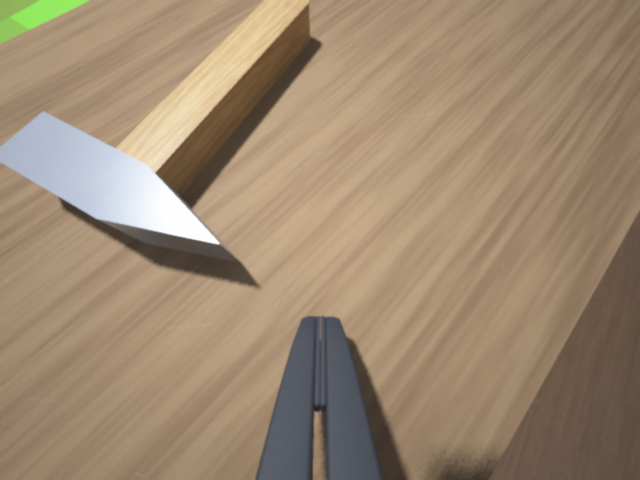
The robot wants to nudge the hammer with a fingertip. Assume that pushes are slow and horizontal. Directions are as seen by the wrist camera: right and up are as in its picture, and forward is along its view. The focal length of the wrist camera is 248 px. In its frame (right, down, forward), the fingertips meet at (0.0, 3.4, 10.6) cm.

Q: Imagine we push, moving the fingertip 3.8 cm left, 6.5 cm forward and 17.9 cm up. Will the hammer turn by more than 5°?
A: Yes
